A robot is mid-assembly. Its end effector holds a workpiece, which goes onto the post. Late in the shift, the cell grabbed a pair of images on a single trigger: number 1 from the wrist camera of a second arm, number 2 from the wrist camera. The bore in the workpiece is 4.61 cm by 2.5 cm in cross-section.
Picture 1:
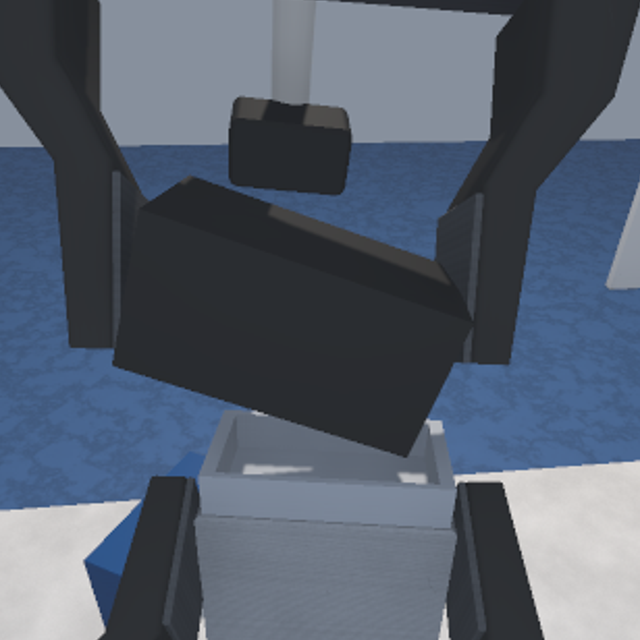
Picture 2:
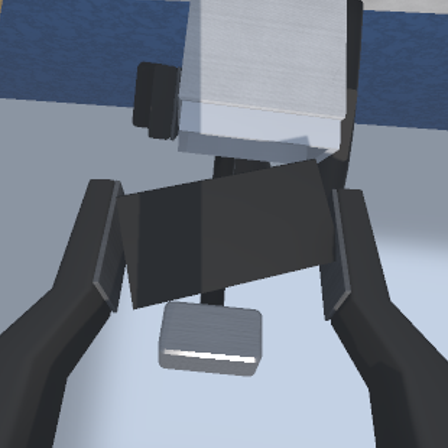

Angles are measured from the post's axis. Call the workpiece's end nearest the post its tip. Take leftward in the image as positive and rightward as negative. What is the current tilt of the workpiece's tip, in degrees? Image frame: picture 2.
17°
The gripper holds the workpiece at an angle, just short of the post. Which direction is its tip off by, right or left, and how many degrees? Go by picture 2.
Left, 17 degrees
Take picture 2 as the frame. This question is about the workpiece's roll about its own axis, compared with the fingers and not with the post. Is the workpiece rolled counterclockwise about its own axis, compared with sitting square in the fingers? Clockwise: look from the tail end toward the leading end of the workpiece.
no
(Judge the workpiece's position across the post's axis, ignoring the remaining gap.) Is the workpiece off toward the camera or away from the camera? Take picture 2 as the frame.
toward the camera
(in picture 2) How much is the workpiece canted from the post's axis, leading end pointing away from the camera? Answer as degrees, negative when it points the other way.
-2
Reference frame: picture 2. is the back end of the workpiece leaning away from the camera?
yes
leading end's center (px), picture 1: (273, 374)
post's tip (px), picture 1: (329, 446)
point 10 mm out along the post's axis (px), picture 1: (331, 400)
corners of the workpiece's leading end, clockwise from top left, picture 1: (162, 303), (397, 380), (406, 459), (111, 366)
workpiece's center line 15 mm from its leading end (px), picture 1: (297, 302)
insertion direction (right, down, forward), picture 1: [-0.02, 0.86, 0.50]
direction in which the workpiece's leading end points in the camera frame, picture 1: [-0.31, 0.81, 0.50]
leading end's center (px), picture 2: (214, 186)
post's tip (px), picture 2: (253, 150)
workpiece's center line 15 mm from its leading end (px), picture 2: (225, 239)
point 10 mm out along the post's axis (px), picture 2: (250, 182)
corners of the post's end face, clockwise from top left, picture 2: (178, 130), (339, 148), (313, 166), (177, 151)
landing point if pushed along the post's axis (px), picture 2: (218, 142)
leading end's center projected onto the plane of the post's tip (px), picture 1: (274, 432)
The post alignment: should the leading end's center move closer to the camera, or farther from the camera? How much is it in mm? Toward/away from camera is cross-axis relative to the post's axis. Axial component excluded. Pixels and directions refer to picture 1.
5 mm closer
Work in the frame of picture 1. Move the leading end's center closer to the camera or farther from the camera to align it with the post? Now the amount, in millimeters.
5 mm closer
